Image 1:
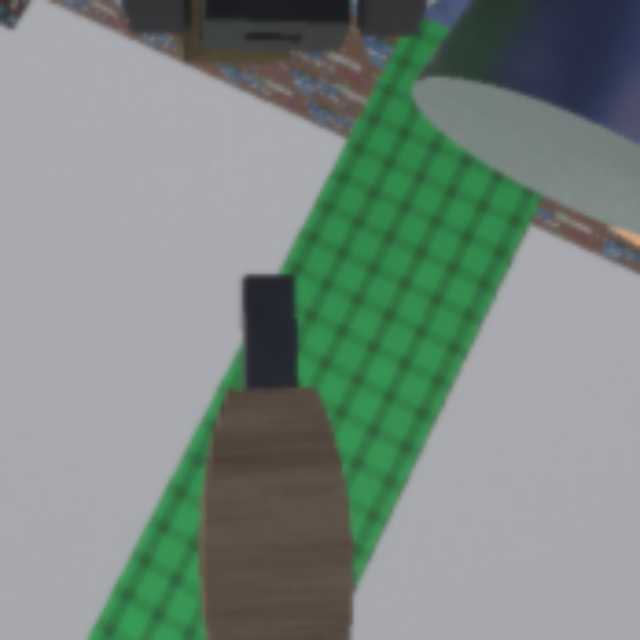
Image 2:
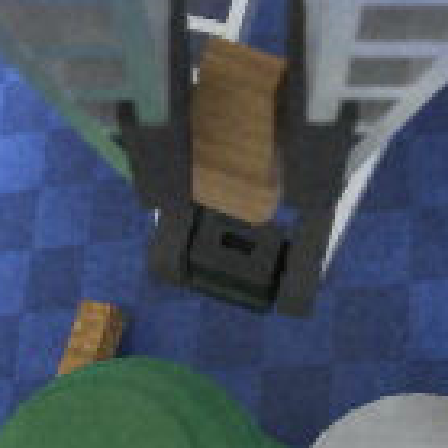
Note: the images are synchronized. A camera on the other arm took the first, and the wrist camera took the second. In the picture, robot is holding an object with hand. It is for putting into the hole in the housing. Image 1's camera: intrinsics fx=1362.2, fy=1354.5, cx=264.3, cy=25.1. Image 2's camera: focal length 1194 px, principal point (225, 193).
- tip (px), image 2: (230, 220)
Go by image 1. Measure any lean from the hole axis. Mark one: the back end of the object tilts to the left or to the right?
right
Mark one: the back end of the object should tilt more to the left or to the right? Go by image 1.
left
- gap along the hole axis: 27.0 mm
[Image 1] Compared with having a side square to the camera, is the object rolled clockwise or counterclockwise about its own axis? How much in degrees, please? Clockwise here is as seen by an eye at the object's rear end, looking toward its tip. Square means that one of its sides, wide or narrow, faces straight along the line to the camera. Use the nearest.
Unclear from this view: probably between 20° clockwise and 13° counterclockwise. A closer look or another angle would help.
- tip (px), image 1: (268, 275)
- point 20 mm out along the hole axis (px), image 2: (236, 216)
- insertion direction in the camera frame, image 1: [0.01, -0.96, 0.27]
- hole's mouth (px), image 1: (273, 37)
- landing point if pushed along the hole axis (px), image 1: (270, 43)
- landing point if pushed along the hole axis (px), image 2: (232, 256)
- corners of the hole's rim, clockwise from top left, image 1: (245, 32), (303, 34), (301, 41), (244, 39)
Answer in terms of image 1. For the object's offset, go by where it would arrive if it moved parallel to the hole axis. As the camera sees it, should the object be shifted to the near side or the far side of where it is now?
the near side
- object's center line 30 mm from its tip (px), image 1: (275, 561)
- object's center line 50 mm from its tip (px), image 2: (237, 128)
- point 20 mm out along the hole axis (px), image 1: (271, 209)
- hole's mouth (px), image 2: (237, 243)
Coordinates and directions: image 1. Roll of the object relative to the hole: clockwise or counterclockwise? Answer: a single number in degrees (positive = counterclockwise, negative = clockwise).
-3
